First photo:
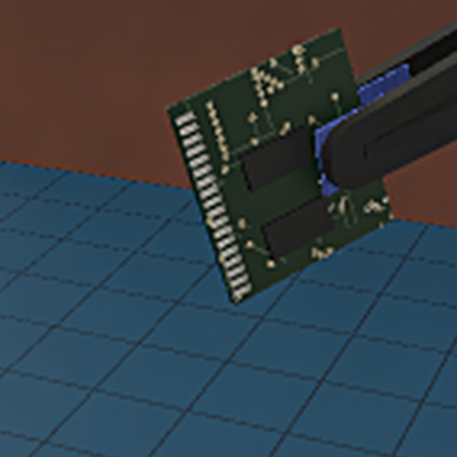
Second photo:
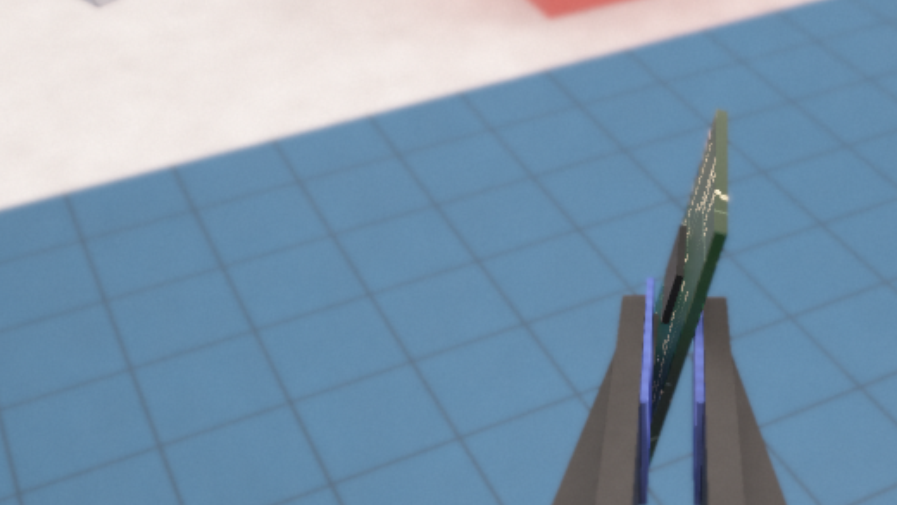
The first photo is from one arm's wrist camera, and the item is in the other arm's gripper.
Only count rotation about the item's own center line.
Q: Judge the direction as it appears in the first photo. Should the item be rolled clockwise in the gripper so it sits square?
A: yes

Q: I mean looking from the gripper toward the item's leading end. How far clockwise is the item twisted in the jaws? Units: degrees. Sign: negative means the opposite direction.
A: +15

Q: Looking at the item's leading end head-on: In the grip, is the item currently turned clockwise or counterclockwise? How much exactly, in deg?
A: 15° counterclockwise
